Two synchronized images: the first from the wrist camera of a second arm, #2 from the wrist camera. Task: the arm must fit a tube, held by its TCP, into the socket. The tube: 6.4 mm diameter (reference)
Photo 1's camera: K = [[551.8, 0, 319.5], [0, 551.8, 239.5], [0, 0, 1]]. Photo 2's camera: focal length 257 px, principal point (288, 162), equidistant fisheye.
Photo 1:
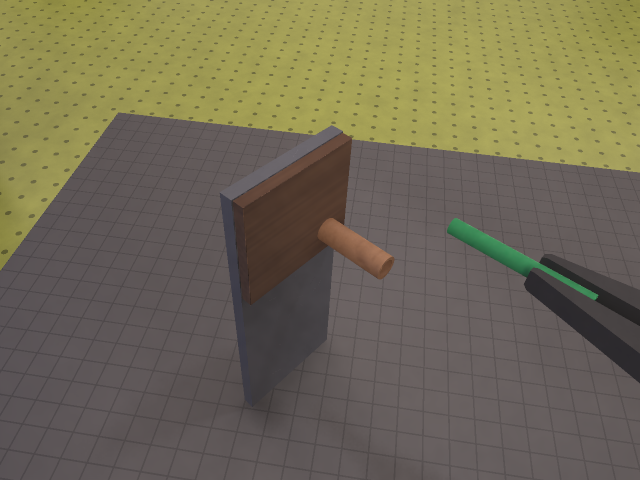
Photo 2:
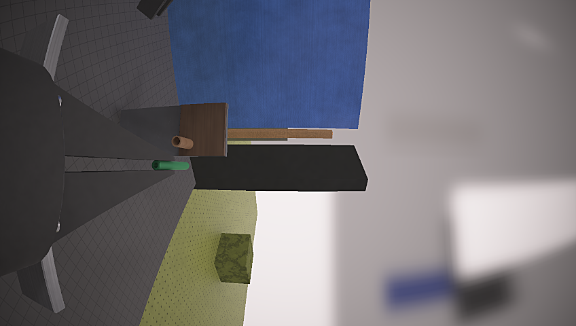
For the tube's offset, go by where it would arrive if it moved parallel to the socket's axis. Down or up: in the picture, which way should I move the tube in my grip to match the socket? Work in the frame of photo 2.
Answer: up
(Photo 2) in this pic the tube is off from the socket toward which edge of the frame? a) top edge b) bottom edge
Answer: b
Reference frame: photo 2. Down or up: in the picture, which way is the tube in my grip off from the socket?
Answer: down
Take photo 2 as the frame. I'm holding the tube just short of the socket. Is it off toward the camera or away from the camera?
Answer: It's off toward the camera.
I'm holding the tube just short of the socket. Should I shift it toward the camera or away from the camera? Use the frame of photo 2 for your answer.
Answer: I should shift it away from the camera.
